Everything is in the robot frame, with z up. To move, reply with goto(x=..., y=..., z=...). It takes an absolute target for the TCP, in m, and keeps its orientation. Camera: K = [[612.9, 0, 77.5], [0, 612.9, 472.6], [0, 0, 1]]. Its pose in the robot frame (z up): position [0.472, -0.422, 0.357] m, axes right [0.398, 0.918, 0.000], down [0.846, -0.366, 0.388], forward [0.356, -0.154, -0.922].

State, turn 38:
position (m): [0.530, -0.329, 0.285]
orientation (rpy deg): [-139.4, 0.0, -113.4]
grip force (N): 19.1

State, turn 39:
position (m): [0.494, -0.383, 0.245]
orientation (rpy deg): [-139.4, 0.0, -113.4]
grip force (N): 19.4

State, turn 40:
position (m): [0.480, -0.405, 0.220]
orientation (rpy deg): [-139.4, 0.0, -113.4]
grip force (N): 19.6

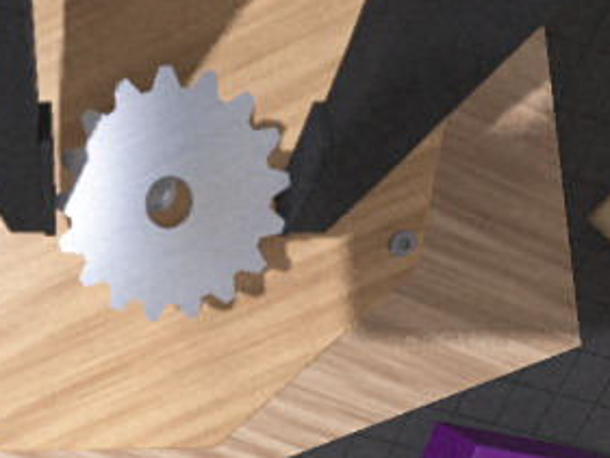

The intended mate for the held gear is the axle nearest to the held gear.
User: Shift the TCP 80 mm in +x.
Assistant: goto(x=0.560, y=-0.405, z=0.220)
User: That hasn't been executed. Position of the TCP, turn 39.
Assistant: [0.494, -0.383, 0.245]
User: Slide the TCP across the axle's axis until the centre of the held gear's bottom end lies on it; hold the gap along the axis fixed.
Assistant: goto(x=0.476, y=-0.406, z=0.220)
